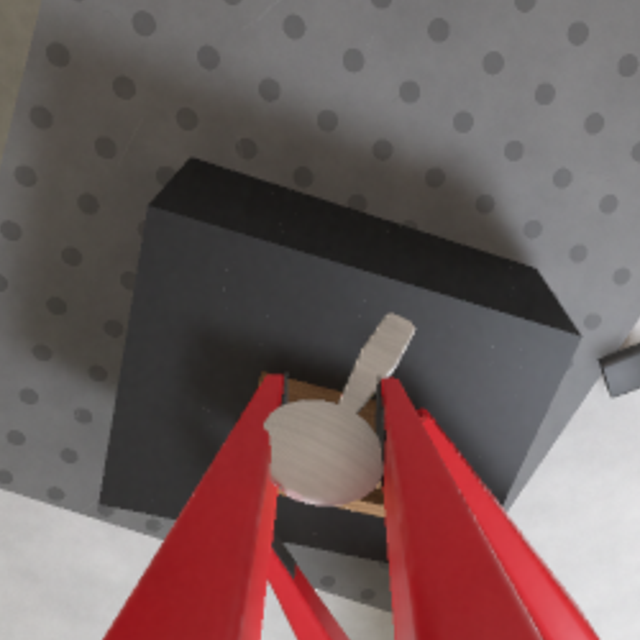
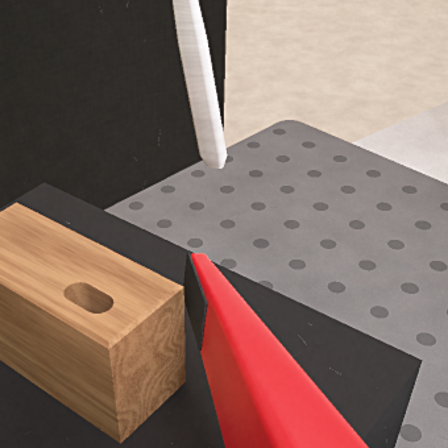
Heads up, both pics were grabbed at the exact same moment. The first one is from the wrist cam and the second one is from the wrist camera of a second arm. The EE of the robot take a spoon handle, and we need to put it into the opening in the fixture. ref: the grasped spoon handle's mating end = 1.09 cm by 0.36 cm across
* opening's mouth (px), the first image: [372, 494]
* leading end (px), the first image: [402, 320]
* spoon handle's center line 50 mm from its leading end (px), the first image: [370, 371]
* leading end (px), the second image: [215, 166]
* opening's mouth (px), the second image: [88, 297]
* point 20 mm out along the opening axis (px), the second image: [79, 234]
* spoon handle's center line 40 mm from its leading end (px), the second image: [191, 38]
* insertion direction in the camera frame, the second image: [0.04, 0.74, 0.67]
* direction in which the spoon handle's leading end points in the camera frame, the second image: [0.22, 0.84, 0.50]
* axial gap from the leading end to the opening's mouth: 1.0 mm
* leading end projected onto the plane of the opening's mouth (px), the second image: [215, 169]
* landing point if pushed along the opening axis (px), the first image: [401, 319]

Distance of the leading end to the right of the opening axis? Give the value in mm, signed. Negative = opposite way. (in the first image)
16.0

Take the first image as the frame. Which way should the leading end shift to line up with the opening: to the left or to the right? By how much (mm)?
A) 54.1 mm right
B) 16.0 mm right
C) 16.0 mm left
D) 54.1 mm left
C

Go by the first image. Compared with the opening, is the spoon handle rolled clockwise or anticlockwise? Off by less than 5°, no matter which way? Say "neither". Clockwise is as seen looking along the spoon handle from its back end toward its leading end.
clockwise

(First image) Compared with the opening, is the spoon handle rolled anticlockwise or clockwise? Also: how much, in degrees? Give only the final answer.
clockwise, 7°

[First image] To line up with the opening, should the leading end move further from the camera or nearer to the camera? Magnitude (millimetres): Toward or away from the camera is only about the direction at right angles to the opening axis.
further, 69.1 mm

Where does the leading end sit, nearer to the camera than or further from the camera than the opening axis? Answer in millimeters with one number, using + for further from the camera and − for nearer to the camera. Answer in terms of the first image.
-69.1

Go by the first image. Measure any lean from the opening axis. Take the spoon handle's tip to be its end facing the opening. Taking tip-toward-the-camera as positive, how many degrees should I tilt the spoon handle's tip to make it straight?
7 degrees

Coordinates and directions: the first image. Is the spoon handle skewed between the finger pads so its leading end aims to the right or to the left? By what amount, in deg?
right, 14°

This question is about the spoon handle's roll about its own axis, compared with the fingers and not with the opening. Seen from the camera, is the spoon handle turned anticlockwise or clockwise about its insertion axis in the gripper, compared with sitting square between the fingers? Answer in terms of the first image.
Clockwise

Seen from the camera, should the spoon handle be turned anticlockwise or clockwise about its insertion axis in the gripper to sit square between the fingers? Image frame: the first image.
Anticlockwise
